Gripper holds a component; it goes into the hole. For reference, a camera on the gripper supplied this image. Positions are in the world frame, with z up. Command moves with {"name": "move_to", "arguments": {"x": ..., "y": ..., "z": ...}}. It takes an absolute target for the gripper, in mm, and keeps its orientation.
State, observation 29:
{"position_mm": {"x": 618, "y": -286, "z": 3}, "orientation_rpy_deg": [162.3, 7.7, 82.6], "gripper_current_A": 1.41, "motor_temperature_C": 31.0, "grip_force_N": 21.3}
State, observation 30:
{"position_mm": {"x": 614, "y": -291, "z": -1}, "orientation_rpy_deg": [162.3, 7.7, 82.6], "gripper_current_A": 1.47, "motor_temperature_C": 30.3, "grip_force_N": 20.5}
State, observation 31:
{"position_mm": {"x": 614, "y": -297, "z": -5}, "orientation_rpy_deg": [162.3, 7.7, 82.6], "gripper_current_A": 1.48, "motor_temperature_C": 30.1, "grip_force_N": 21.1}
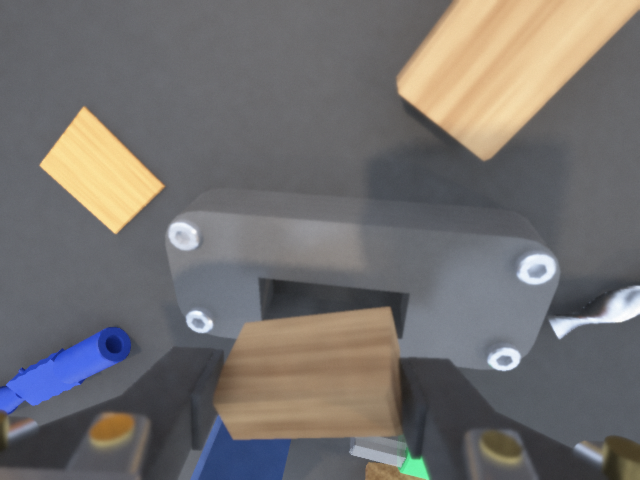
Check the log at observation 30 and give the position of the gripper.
{"x": 614, "y": -291, "z": -1}

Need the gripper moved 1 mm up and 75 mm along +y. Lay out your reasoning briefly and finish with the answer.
Now at {"x": 614, "y": -297, "z": -5}
Move by {"x": 0, "y": 75, "z": 1}
x: 614 + 0 = 614
y: -297 + 75 = -222
z: -5 + 1 = -4
Answer: {"name": "move_to", "arguments": {"x": 614, "y": -222, "z": -4}}

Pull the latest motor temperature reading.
30.1 C

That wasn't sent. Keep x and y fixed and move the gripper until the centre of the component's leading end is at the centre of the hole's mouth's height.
{"name": "move_to", "arguments": {"x": 614, "y": -297, "z": -11}}
